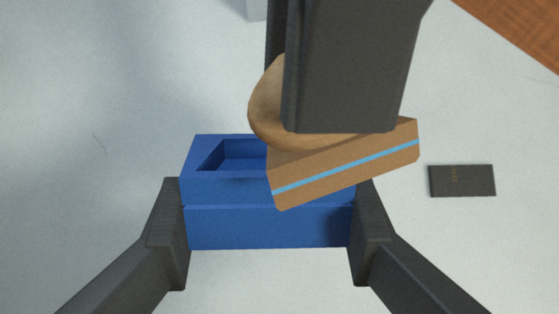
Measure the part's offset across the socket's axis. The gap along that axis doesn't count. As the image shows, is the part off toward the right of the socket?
Yes

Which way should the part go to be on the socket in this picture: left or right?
left

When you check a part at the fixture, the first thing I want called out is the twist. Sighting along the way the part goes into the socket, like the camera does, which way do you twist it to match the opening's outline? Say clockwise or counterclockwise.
clockwise

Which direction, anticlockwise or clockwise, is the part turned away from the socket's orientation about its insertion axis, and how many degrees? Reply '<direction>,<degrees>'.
anticlockwise,15

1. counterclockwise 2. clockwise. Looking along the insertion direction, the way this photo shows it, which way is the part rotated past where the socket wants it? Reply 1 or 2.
1

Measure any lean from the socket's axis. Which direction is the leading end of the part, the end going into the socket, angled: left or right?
right

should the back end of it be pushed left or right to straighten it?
right

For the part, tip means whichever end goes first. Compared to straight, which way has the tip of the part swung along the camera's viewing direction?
Toward the camera

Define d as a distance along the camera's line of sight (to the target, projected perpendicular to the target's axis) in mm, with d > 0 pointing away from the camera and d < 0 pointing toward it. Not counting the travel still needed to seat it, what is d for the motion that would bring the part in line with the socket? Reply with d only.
16.1

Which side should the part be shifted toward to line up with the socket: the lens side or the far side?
the far side

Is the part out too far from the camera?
No
